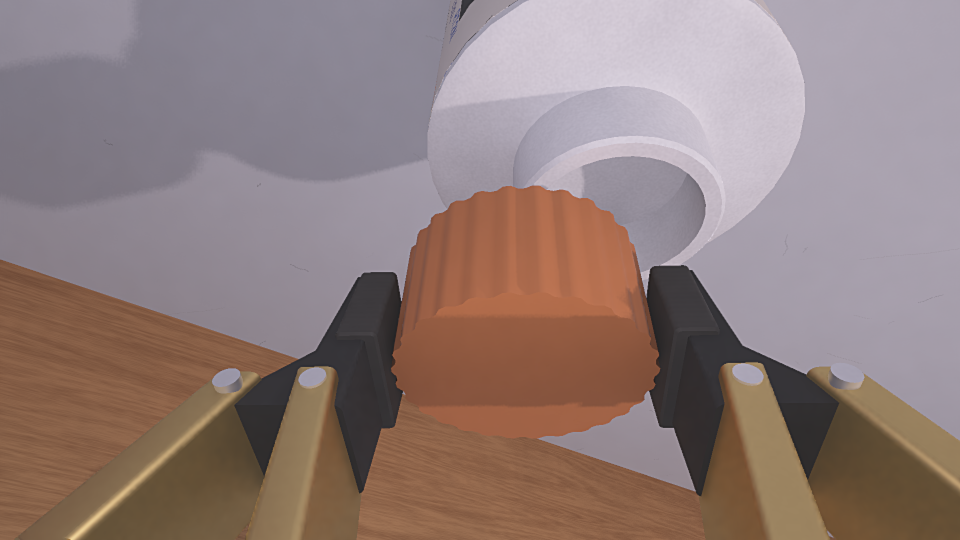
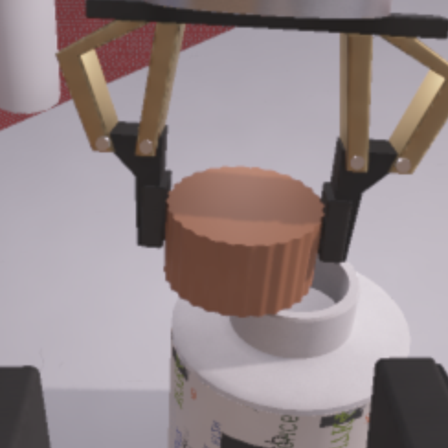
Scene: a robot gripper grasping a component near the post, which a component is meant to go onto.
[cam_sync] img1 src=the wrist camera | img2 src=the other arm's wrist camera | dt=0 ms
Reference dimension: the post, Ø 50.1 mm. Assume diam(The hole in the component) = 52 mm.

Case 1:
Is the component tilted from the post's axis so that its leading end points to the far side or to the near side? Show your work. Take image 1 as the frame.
If it were straight, the component would be seen about 51° from end-on
It's seen about 47° from end-on
Its tail end leans 51 - 47 = 4° to the near side, so its leading end points to the far side
Final answer: Far side
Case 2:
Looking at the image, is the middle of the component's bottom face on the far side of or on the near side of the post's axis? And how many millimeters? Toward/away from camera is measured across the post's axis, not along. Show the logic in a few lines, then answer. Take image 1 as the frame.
Image 1: leading end at (521, 274), post at (616, 224)
Image 2: leading end at (237, 272), post at (296, 278)
Let g be the gap along the axis, d the offset away from image 1's camera, and s the offset to the right in image 1
s ≈ -23.9 mm
In image 1 it looks 8.4 mm out along the axis: 0.72 g + 0.69 d + 0.08 s = 8.4
In image 2 it looks -0.8 mm out along the axis: 0.79 g - 0.6 d + 0.12 s = -0.8
Solving: g = 7.8 mm, d = 6.8 mm
Final answer: Far side, 6.8 mm
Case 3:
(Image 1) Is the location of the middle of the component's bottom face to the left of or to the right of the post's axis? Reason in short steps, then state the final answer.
Leading end at (521, 274), post at (616, 224)
Gap along the axis ≈ 7.8 mm
Pushed straight on, it lands at (521, 251)
Its miss has a component of 96.8 px left
Scale that way ≈ 4.05 px/mm
Offset = 96.8 / 4.05 = 23.9 mm
Final answer: Left
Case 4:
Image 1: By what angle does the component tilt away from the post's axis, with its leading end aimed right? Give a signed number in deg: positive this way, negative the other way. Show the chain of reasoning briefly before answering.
Leading end at (521, 274)
20 mm back along its center line: (522, 340)
If it were straight, that would be at (521, 343)
The difference has a component of 1.7 px right
At about 4.43 px/mm, that's 1.7 / 4.43 = 0.4 mm
Its tail end leans asin(0.4 / 20) = 1° that way, so its leading end points left
Final answer: -1
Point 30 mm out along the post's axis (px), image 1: (632, 327)
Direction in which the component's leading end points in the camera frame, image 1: [0.04, -0.73, 0.68]
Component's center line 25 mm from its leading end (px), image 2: (243, 215)
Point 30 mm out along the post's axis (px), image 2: (306, 213)
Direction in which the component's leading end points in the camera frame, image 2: [-0.02, 0.76, 0.65]
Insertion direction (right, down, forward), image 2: [0.01, 0.72, 0.69]
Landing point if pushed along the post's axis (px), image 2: (236, 288)
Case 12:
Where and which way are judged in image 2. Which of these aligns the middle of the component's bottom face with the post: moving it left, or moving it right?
Right
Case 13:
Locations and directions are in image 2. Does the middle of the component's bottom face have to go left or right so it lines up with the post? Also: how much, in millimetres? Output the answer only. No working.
Right, 22.5 mm
